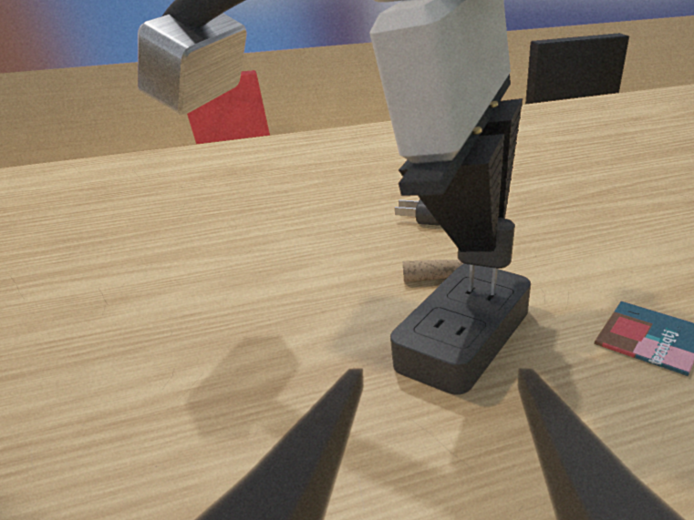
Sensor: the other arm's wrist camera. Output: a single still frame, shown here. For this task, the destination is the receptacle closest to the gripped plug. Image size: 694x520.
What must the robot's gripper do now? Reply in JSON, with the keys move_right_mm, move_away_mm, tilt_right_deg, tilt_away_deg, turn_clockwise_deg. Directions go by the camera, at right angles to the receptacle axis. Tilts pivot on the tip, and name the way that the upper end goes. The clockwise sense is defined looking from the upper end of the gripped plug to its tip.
{"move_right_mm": -0.8, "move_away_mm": 0.3, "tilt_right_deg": -2, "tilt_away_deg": -8, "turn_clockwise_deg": 13}
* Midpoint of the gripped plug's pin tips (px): [481, 291]
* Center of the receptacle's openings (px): [480, 293]
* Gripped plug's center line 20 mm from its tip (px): [484, 257]
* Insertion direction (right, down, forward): [0.02, 0.77, 0.64]
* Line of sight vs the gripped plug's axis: 64°
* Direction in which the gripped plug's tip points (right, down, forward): [-0.03, 0.85, 0.52]
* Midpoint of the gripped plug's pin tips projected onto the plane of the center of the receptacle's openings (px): [481, 293]
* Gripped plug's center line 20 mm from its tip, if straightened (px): [483, 260]
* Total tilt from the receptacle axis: 8°
